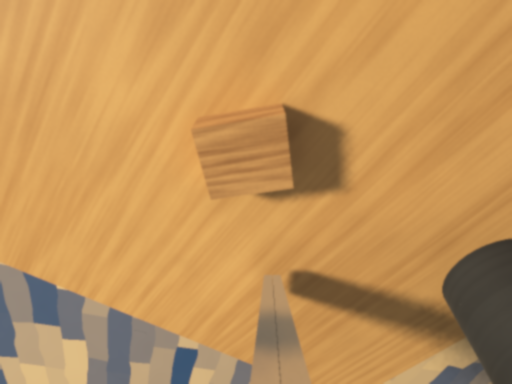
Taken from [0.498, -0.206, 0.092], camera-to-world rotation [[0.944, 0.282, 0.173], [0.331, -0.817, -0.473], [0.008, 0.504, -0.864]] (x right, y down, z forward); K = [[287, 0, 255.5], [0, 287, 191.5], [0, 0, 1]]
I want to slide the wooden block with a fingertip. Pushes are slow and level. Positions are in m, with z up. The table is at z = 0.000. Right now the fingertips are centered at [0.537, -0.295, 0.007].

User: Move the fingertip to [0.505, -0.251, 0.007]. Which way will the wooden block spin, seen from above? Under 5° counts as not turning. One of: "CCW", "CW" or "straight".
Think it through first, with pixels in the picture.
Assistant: The push goes from [271, 285] to [229, 178].
In the picture, it goes mostly up.
The center of mass is at [245, 152].
The push's line passes left of the center of mass.
Pushing up, left of the center of mass, turns it clockwise.
Answer: CW

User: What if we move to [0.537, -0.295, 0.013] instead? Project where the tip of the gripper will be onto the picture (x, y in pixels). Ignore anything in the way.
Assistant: [272, 297]

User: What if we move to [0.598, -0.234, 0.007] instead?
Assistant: [487, 211]
